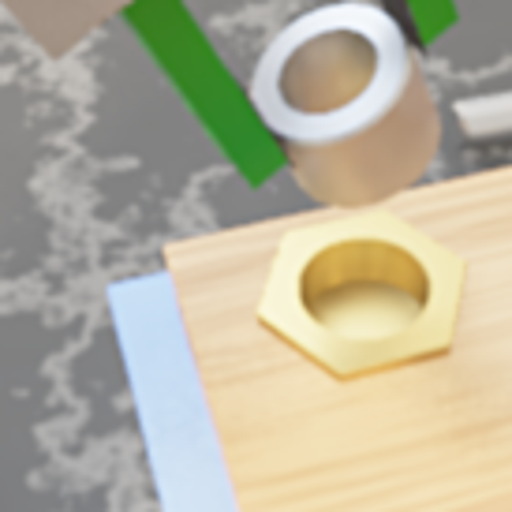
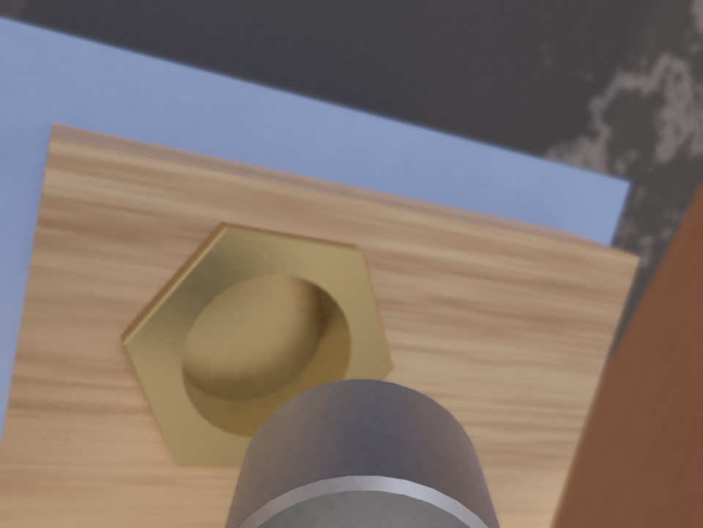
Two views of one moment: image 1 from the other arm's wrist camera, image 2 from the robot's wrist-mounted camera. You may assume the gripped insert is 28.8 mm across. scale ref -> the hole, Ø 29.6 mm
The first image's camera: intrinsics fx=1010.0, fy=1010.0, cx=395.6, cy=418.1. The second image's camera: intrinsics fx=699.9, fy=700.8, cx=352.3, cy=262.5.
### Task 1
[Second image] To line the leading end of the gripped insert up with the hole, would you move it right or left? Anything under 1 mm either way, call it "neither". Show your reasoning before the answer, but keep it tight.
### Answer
Leading end at (360, 489), hole at (270, 358)
Gap along the axis ≈ 39.8 mm
Pushed straight in, it lands at (270, 358)
Its miss has a component of 0.3 px right
Scale that way ≈ 5.8 px/mm
Offset = 0.3 / 5.8 = 0.1 mm
So: neither

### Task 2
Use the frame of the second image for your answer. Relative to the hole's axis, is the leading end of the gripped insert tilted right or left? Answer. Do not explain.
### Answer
Right
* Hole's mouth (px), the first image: (364, 286)
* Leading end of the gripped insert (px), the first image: (365, 142)
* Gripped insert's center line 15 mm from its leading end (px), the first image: (337, 89)
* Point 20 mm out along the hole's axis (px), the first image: (364, 219)
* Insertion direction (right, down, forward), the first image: [-0.03, 0.56, 0.83]
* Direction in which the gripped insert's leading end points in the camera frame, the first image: [0.29, 0.36, 0.89]
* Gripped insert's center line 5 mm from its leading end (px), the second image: (361, 516)
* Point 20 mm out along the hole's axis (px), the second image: (307, 412)
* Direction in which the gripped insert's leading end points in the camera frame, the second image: [0.00, -0.28, 0.96]
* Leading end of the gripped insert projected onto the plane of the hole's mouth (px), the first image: (364, 285)
